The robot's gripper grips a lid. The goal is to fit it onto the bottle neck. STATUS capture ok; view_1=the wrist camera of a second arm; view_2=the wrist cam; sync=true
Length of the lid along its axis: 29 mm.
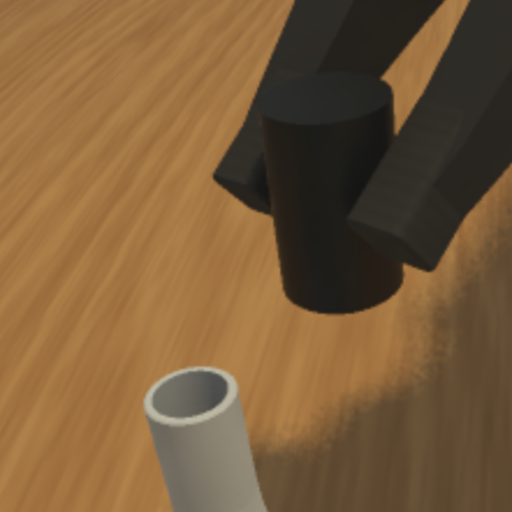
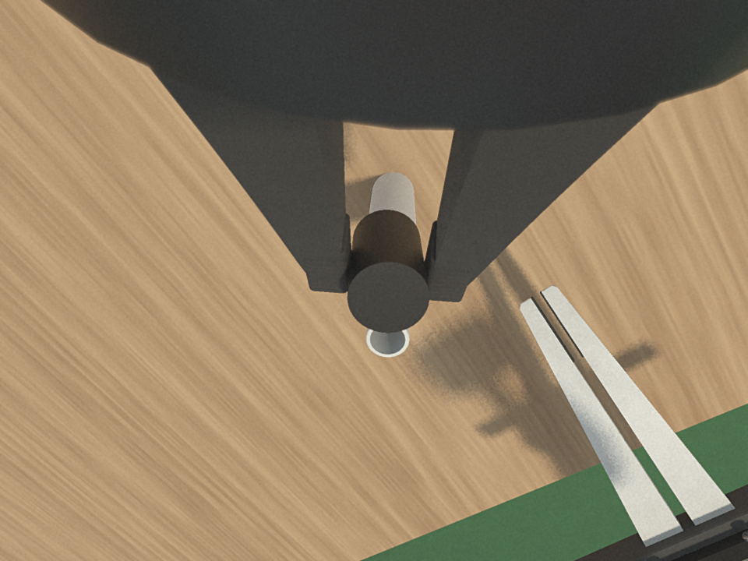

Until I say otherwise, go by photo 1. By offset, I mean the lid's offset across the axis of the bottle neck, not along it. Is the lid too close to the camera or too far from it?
Too far
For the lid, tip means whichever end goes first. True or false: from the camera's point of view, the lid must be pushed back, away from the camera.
False
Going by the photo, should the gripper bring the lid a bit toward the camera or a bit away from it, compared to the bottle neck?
A bit toward the camera, 20 mm.
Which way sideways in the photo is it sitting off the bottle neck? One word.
right
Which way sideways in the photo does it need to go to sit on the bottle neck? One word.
left
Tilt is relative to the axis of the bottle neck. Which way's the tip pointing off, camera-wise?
Away from the camera.
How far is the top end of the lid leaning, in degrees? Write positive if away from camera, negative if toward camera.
-3°
